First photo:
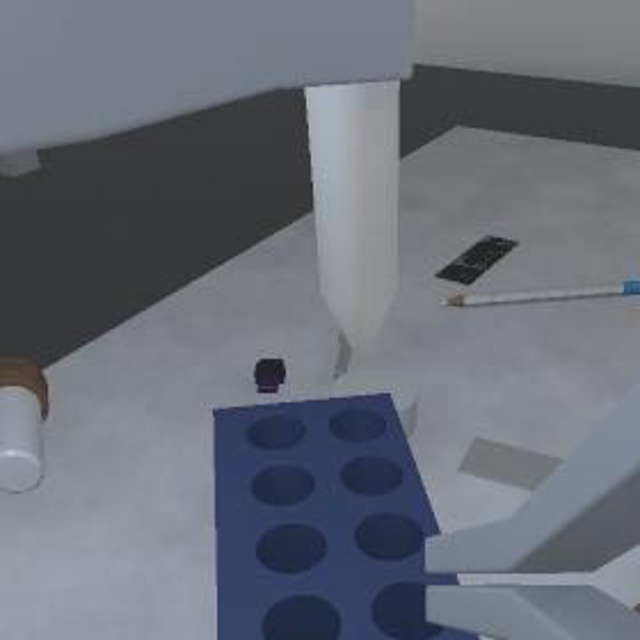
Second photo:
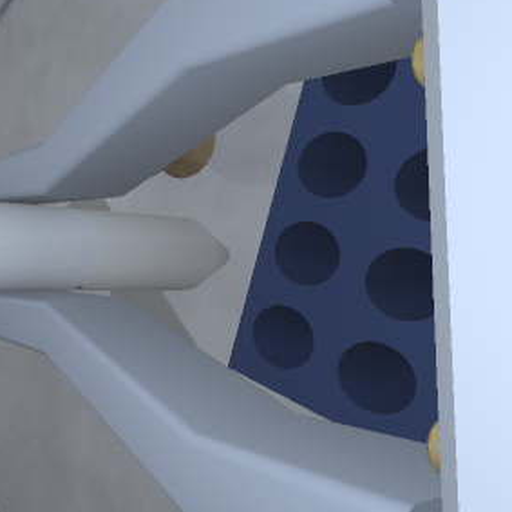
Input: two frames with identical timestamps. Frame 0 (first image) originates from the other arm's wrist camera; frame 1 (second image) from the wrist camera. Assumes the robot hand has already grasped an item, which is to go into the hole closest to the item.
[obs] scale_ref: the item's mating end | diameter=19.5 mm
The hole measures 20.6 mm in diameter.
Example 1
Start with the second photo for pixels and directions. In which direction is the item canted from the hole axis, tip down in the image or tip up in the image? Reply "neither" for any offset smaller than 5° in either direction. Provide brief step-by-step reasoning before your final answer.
Tip at (222, 255)
50 mm back along its center line: (94, 250)
If it were straight, that would be at (87, 255)
The difference has a component of 4.7 px up in the image
At about 4.1 px/mm, that's 4.7 / 4.1 = 1.1 mm
Its tail end leans asin(1.1 / 50) = 1° that way, so its tip points down in the image
Answer: neither

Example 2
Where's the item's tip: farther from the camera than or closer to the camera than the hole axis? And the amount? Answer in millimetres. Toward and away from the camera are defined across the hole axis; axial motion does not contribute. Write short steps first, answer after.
The second photo: tip at (222, 255), hole at (305, 253)
The first photo: tip at (361, 349), hole at (371, 475)
Let g be the gap along the axis, d the offset away from the second photo's camera, and s the offset downward in the second photo
s ≈ 0.5 mm
In the second photo it looks 20.0 mm out along the axis: 0.51 g + 0.86 d = 20.0
In the first photo it looks 34.3 mm out along the axis: 0.78 g + 0.29 d + 0.55 s = 34.3
Solving: g = 44.9 mm, d = -3.4 mm
Answer: 3.4 mm closer

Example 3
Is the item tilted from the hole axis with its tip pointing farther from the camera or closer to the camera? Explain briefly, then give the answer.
Tip at (222, 255)
50 mm back along its center line: (94, 250)
If it were straight, that would be at (87, 255)
The difference has a component of 6.5 px closer to the camera
At about 2.92 px/mm, that's 6.5 / 2.92 = 2.2 mm
Its tail end leans asin(2.2 / 50) = 3° that way, so its tip points farther from the camera
Answer: farther
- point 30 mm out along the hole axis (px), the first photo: (372, 394)
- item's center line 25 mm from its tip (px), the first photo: (358, 258)
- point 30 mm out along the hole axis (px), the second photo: (245, 253)
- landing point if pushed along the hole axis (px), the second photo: (316, 255)
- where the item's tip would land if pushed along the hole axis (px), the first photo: (361, 477)
